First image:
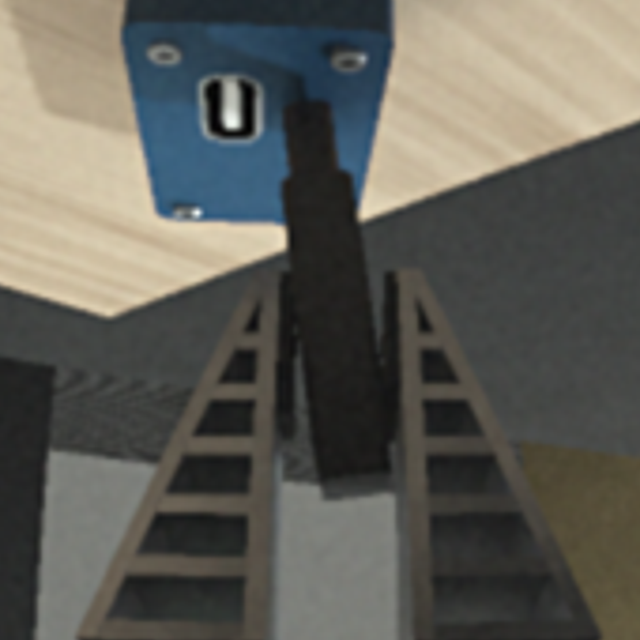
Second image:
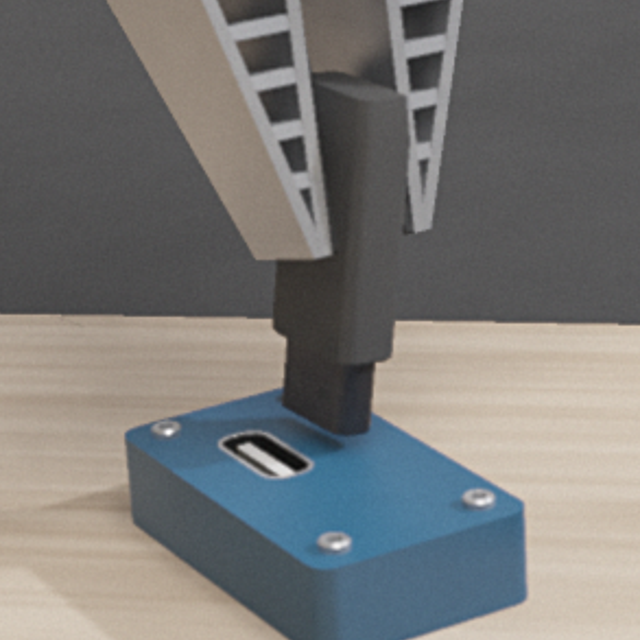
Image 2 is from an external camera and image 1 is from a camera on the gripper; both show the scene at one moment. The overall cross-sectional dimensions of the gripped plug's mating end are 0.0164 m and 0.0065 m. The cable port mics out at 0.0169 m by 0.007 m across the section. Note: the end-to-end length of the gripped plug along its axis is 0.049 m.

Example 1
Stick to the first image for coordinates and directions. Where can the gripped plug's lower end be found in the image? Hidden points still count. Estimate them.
(307, 128)
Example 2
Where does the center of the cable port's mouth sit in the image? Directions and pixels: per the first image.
(230, 110)
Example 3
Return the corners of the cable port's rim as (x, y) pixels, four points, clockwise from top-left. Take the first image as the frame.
(202, 76), (257, 78), (256, 140), (207, 138)
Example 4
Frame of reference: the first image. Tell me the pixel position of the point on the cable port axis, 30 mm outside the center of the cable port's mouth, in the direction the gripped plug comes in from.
(217, 319)
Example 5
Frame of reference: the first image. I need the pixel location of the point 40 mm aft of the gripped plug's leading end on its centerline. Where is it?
(346, 418)
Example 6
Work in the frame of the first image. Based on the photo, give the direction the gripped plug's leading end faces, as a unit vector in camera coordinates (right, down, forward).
[-0.13, -0.95, 0.29]
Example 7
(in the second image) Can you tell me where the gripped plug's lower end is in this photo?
(325, 418)
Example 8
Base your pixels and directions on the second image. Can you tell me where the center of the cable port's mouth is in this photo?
(265, 454)
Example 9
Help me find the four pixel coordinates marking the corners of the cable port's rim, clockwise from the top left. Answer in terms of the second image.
(215, 442), (257, 430), (316, 467), (272, 480)
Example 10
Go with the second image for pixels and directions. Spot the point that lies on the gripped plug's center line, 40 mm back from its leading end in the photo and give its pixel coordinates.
(346, 146)
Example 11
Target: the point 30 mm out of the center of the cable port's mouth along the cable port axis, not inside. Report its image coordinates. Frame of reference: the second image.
(251, 255)
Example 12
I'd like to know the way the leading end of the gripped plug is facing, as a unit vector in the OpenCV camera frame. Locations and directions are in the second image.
[-0.07, 0.94, 0.32]
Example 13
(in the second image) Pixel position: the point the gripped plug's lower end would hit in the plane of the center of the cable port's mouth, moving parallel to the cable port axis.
(326, 435)
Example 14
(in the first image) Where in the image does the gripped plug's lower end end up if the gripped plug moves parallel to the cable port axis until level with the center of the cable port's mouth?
(308, 111)
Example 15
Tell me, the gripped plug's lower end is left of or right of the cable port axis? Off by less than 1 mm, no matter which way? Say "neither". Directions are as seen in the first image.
Right
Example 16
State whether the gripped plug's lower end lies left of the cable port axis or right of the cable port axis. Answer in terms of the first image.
Right
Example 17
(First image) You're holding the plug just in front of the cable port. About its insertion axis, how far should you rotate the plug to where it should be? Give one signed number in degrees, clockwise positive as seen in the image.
+4.2°
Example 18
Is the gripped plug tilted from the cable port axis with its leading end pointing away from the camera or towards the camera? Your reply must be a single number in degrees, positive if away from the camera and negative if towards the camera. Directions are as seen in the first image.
-0.2
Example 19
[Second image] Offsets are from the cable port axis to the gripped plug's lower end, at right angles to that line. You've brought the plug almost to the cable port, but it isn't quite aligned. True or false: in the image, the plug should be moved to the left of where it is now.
True
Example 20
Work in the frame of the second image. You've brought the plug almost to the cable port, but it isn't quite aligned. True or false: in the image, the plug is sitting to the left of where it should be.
False
